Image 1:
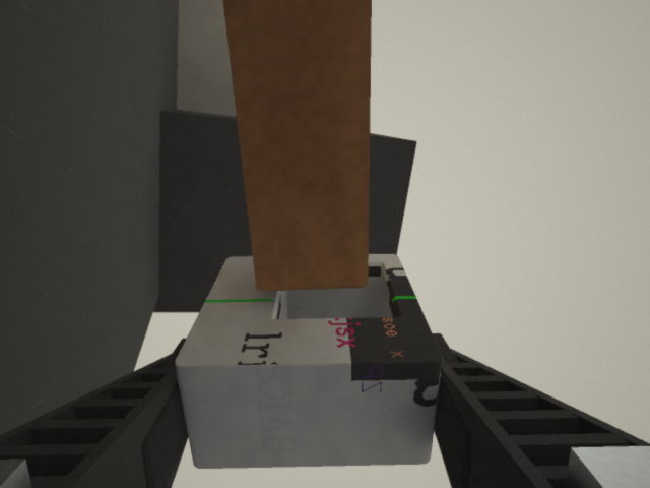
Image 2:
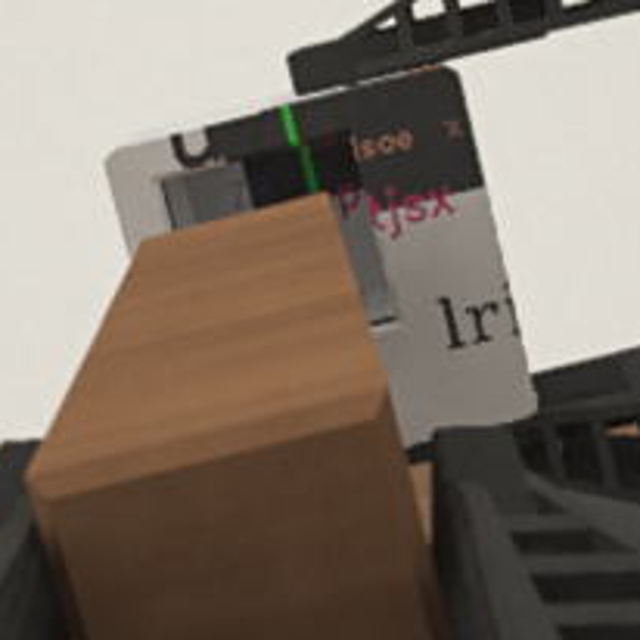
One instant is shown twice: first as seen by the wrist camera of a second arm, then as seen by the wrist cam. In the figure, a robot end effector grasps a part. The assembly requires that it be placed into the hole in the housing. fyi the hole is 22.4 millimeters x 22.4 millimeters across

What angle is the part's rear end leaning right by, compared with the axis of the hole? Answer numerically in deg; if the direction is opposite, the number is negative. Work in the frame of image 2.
2.4
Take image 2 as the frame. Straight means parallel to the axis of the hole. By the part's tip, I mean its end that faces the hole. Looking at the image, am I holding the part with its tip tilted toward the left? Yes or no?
Yes
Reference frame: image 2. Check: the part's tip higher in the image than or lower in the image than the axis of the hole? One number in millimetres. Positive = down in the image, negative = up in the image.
5.2
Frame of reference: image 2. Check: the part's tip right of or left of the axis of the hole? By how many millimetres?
Left, 2.1 mm
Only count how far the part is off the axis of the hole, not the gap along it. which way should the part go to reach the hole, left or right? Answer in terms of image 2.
right
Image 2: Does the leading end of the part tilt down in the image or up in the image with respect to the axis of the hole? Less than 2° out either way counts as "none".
none
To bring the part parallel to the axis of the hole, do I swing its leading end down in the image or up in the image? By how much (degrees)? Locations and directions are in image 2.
Down, 0.5°
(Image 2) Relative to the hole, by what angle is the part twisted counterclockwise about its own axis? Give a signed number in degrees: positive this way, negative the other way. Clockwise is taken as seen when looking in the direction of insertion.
0.1
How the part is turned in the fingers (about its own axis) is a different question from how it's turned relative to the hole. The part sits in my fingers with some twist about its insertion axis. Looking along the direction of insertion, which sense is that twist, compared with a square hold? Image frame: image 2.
Counterclockwise
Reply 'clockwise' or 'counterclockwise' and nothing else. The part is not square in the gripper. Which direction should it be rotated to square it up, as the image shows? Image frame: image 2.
clockwise
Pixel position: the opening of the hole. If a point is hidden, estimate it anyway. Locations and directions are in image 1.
(334, 287)
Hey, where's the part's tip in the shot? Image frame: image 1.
(313, 266)
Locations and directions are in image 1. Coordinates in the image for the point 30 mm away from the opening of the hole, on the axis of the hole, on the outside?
(334, 139)
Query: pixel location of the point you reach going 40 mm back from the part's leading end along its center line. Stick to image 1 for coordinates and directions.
(302, 61)
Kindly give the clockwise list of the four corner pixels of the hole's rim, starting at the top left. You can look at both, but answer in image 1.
(285, 265), (381, 263), (398, 315), (275, 317)
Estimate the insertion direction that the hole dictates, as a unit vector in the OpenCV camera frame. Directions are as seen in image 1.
[0.01, 0.93, 0.38]
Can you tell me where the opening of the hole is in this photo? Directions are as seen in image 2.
(278, 252)
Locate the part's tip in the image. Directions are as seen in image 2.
(258, 303)
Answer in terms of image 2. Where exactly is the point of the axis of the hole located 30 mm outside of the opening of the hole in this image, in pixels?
(268, 316)
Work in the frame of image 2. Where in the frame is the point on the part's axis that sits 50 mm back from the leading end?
(255, 470)
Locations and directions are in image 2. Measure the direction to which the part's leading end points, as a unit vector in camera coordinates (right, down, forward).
[-0.02, -0.14, 0.99]
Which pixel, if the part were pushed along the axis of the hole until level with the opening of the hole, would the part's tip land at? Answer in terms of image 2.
(259, 296)
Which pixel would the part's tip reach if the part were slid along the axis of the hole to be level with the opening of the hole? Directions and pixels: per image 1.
(313, 280)
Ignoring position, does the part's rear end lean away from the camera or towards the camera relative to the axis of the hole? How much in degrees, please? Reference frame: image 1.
Towards, 2.2°
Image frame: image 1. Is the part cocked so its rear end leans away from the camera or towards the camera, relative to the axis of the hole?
Towards
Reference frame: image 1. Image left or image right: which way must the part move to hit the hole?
Image right
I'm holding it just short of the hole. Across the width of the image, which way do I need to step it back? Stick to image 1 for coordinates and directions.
To the right.
